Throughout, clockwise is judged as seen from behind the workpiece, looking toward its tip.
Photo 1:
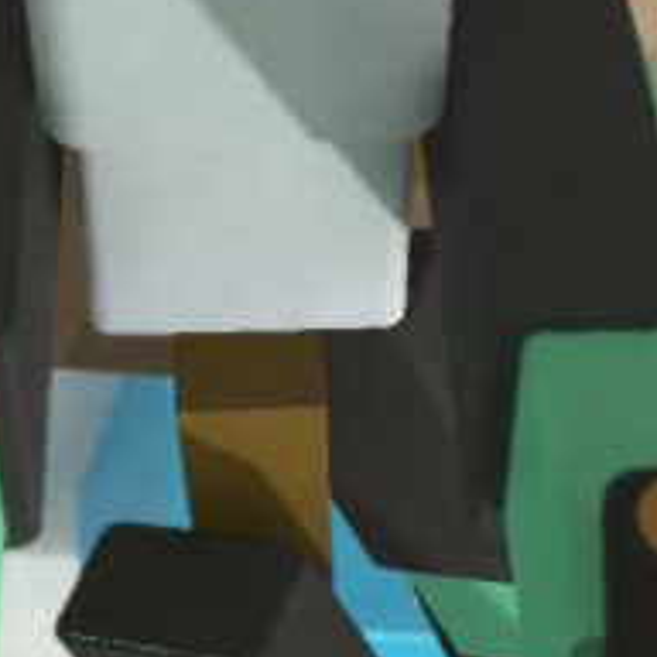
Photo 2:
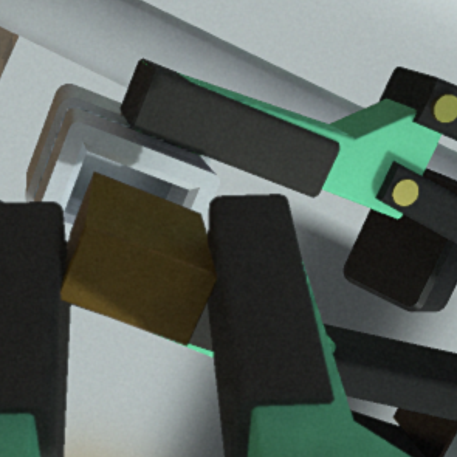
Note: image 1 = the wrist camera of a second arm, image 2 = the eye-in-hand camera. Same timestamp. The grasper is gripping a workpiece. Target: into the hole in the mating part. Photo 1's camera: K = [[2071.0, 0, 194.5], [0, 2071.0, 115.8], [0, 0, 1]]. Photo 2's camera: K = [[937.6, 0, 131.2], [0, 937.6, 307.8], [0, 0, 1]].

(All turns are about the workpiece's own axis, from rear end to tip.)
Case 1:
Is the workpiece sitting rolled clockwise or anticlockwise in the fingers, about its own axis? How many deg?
24° clockwise

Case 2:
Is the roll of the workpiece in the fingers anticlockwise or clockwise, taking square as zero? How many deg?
24° clockwise
